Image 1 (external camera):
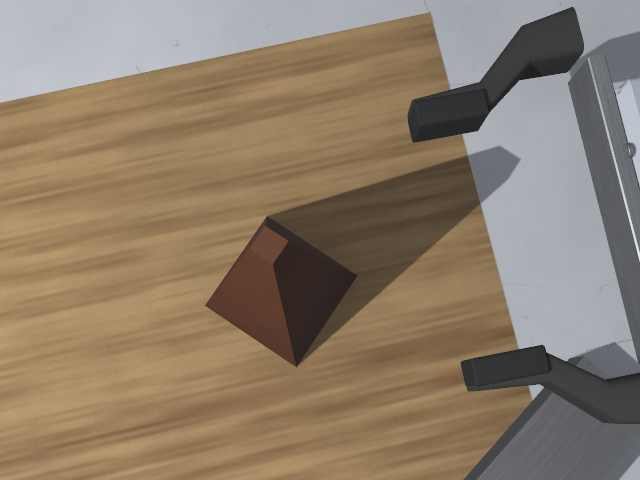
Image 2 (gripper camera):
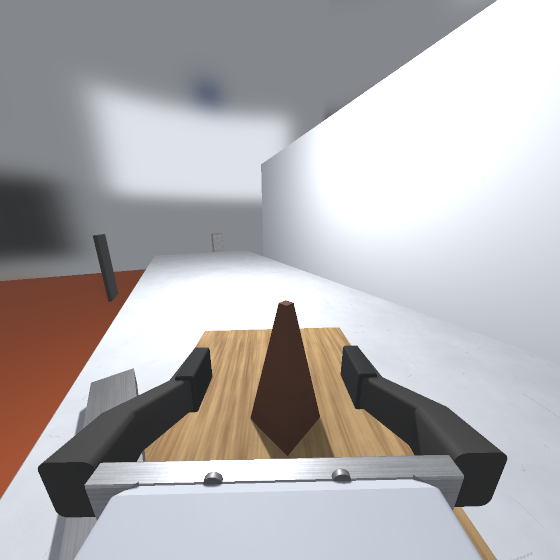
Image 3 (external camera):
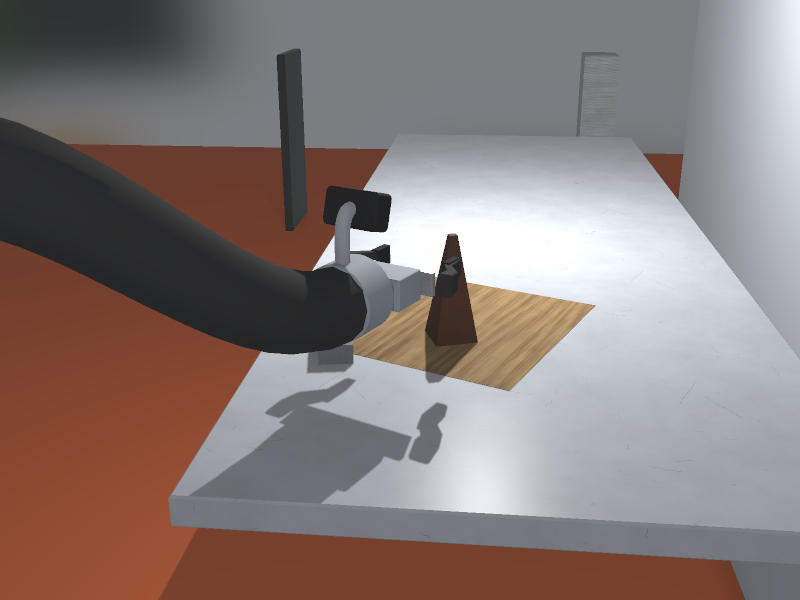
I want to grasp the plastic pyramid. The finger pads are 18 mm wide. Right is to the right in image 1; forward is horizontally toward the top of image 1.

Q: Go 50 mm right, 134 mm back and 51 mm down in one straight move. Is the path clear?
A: Yes
